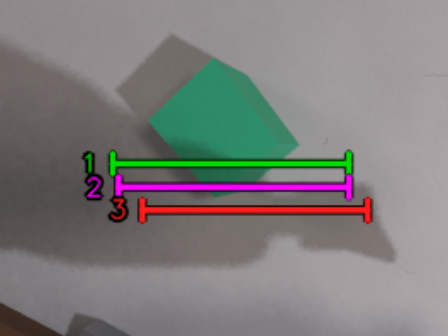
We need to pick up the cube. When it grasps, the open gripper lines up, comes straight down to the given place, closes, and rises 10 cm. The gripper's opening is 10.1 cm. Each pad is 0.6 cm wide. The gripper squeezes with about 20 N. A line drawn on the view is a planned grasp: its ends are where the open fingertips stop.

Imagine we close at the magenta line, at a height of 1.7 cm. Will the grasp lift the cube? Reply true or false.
false
